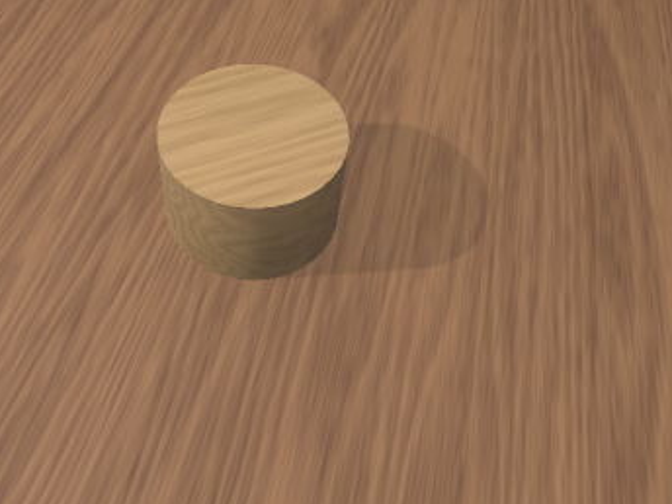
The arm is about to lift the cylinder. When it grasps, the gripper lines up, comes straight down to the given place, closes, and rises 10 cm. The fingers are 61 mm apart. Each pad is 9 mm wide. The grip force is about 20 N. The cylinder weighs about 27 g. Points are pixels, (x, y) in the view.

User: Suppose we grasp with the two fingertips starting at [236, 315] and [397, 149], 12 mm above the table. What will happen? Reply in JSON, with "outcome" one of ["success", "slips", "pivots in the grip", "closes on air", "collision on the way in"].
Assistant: {"outcome": "slips"}
